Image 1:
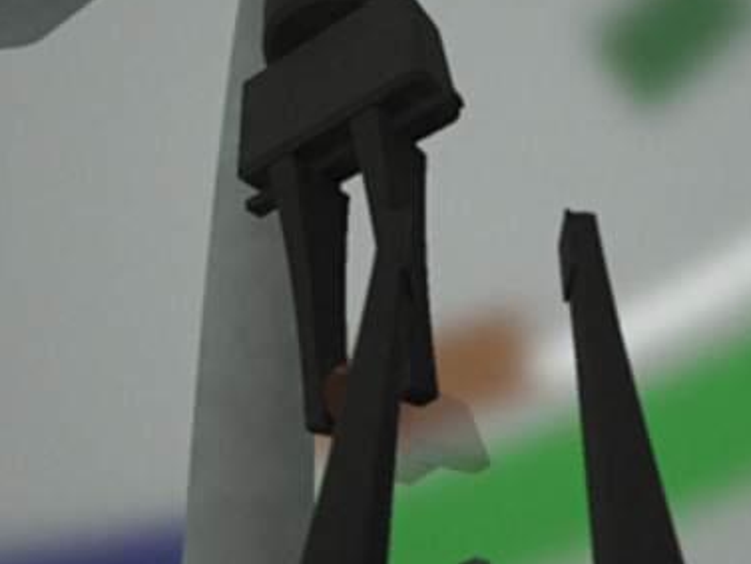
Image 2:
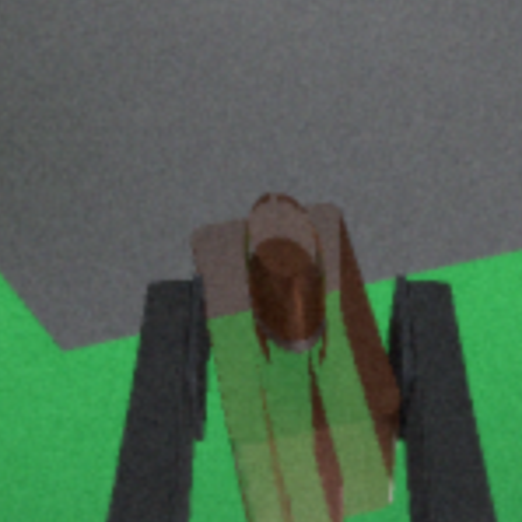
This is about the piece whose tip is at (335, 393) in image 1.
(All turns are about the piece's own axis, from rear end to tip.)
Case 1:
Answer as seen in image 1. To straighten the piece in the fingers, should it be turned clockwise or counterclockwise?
Clockwise
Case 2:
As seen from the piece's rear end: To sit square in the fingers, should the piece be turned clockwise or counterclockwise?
Counterclockwise
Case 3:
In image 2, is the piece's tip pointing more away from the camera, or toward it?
Toward
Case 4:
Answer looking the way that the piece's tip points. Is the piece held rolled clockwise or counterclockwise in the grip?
Clockwise
